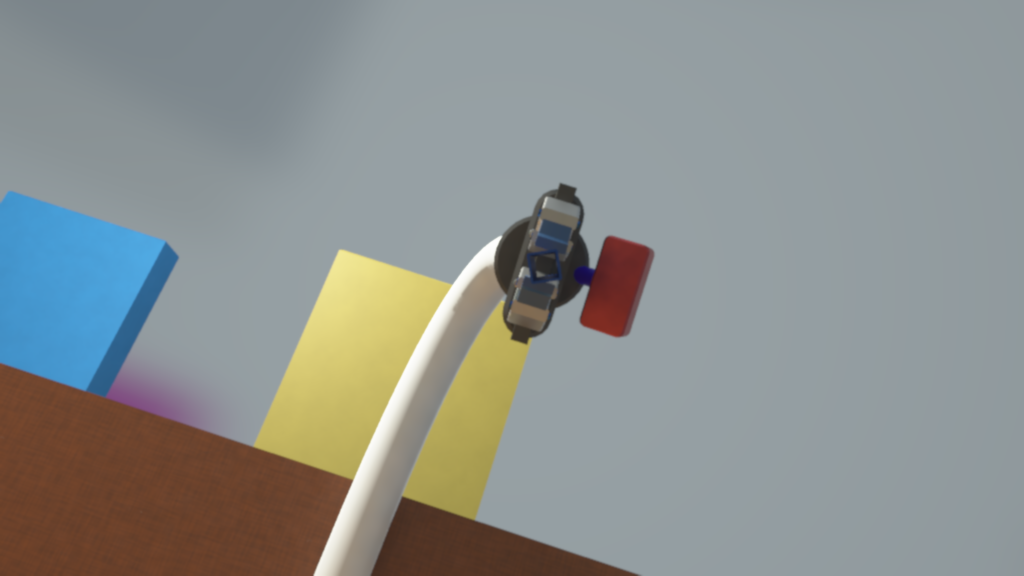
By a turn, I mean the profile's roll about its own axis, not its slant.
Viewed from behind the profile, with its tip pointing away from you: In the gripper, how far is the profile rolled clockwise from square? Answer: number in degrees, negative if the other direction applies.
+26

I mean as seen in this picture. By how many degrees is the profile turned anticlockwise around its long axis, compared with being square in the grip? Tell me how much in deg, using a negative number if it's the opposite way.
+26

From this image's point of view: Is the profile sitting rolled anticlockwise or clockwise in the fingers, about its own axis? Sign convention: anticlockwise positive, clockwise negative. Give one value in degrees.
+26

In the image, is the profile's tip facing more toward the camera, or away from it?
toward

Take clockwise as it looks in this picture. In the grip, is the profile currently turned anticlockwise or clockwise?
anticlockwise
